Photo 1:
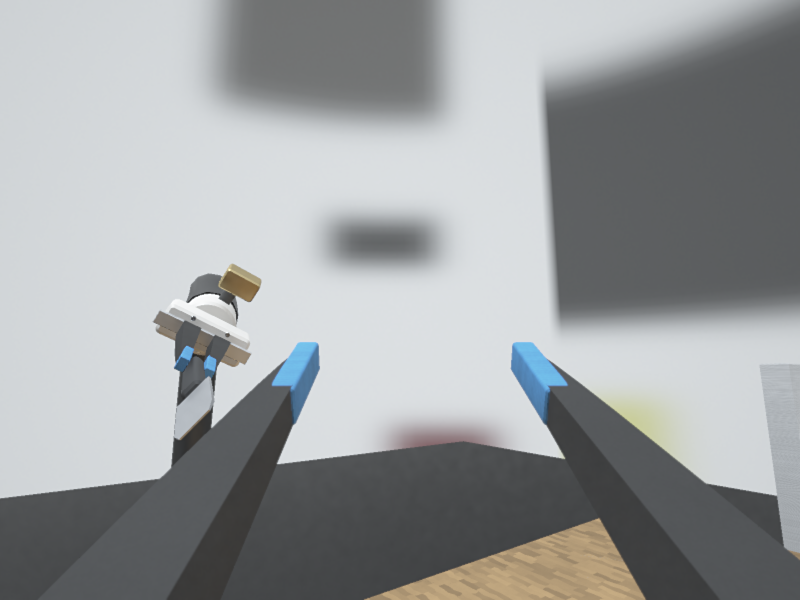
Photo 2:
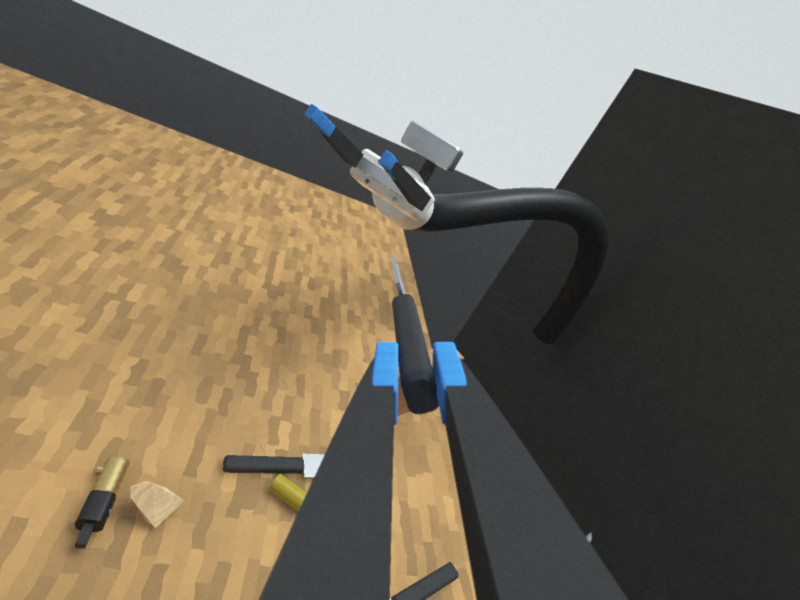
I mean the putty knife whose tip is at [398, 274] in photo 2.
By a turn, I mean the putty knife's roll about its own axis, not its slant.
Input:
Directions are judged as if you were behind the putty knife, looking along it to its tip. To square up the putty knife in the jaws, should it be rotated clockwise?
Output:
Yes
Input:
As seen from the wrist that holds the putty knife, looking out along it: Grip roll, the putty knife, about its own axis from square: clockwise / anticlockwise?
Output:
Anticlockwise
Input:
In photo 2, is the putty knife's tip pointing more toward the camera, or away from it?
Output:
Away
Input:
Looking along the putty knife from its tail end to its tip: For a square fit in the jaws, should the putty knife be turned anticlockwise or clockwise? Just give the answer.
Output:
Clockwise
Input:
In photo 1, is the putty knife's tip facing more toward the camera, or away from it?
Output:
Toward
